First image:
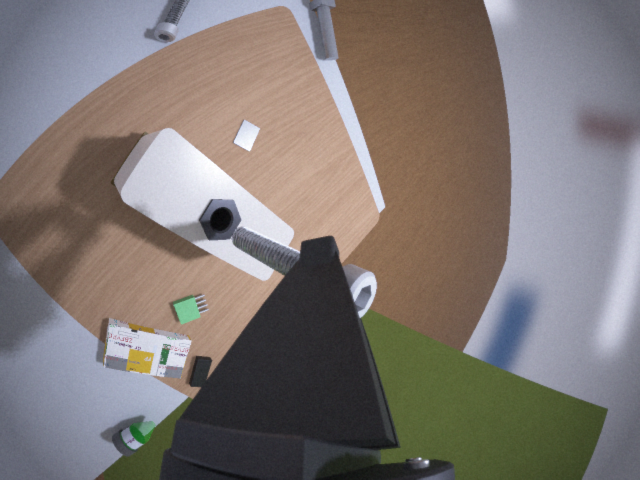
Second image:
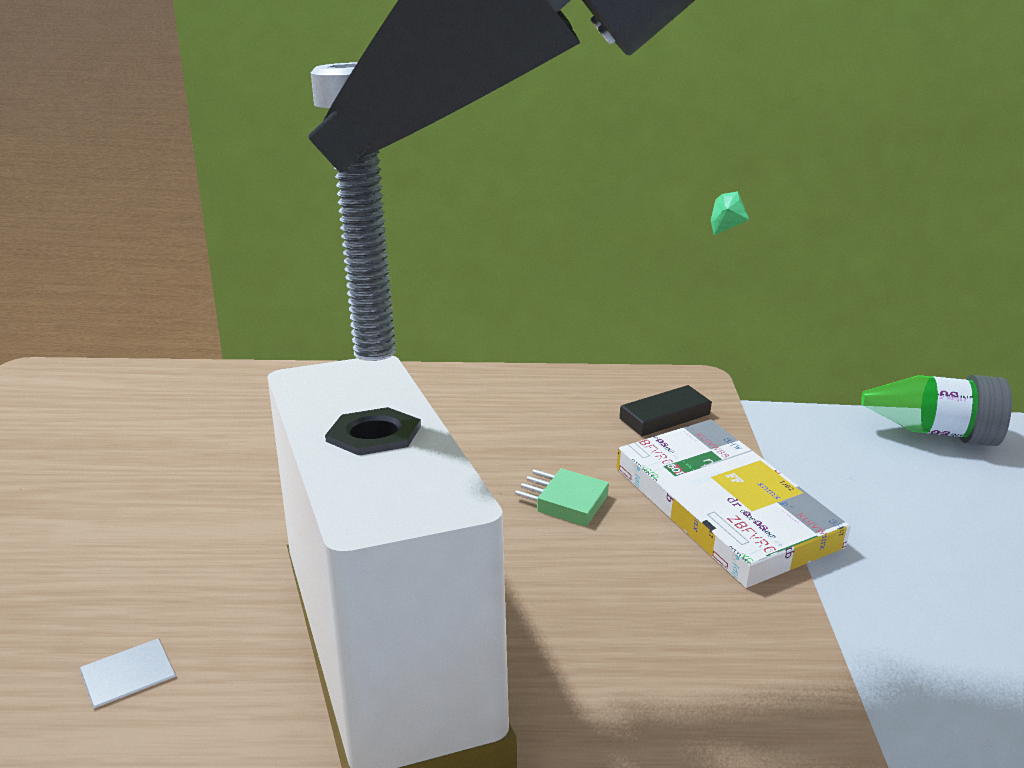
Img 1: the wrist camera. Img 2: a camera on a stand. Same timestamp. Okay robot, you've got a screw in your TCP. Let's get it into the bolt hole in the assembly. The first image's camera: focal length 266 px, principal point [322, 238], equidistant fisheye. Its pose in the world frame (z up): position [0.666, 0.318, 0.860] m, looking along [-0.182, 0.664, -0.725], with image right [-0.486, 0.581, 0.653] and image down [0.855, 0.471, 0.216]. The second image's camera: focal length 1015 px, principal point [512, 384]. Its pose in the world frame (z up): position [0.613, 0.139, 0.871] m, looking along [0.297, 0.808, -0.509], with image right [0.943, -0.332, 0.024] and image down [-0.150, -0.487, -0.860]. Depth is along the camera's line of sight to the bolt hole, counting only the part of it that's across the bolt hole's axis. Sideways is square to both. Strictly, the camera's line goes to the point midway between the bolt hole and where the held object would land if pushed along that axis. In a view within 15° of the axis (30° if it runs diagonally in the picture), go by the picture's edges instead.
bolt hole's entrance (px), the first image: [221, 220]
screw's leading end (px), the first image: [240, 237]
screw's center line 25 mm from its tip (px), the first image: [269, 252]
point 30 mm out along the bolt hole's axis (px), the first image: [248, 234]
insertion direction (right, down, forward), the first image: [-0.73, -0.28, 0.63]
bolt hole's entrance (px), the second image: [373, 426]
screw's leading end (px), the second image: [375, 353]
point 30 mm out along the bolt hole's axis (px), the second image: [365, 325]
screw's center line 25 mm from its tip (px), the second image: [367, 266]
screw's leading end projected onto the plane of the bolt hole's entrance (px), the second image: [380, 420]
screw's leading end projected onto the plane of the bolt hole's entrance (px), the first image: [223, 227]
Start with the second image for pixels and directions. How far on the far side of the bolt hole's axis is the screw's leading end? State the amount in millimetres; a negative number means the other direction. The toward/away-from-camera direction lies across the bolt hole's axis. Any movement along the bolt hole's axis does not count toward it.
4.0
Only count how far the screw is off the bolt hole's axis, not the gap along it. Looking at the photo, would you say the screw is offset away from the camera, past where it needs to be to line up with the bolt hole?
Yes
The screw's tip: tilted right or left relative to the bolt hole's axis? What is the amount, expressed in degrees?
0.6° right
